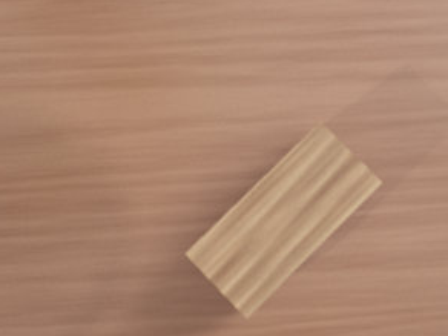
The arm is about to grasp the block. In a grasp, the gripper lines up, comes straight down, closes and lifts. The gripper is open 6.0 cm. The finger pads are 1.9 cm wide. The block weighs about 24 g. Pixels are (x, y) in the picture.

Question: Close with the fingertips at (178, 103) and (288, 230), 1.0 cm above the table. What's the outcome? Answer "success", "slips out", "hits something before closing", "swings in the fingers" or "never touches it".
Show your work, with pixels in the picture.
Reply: Way in: a finger hits the block at (277, 255).
Answer: hits something before closing
